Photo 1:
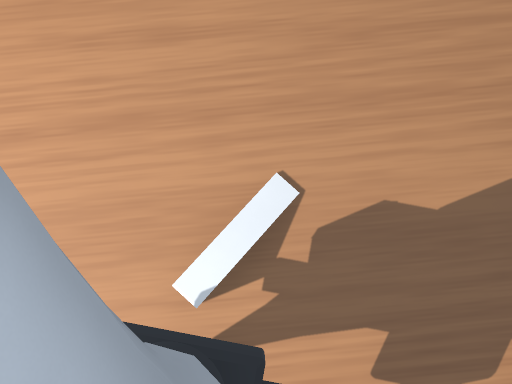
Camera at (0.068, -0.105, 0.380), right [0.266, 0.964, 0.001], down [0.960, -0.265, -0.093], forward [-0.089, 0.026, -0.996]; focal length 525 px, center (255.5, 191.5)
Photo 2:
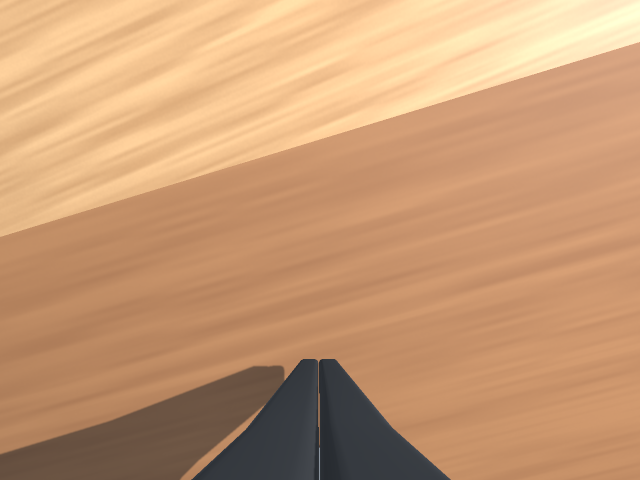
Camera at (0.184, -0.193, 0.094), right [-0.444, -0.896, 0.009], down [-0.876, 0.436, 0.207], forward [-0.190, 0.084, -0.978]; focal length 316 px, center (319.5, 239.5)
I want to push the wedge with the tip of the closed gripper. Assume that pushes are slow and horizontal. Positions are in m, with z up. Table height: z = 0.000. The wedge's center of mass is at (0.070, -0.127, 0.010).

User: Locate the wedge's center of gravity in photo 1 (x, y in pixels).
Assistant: (225, 252)
